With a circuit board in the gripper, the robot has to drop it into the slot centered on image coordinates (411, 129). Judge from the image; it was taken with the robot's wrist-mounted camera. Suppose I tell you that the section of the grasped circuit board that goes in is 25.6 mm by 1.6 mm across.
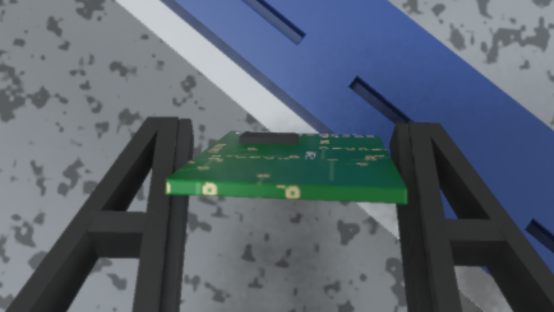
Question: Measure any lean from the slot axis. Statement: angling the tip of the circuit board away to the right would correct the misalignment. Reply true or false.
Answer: false

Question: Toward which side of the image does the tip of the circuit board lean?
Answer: Right

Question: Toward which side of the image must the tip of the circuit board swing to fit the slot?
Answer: Left

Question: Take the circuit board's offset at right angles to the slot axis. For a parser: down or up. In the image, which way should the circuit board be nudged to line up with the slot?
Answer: up

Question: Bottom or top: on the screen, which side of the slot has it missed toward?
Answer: bottom

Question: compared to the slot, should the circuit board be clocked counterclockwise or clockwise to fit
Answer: clockwise

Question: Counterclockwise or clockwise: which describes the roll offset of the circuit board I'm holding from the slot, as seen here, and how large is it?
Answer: Counterclockwise, 38°.

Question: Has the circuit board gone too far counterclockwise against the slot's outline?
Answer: Yes

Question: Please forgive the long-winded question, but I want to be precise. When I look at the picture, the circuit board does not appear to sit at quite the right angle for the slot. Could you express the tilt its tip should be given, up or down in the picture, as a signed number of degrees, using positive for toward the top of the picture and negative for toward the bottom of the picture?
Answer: -7°

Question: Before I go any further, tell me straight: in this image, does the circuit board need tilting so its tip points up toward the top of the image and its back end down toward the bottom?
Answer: No

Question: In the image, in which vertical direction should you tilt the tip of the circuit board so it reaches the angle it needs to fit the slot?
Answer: Down

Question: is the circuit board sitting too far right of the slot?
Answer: no
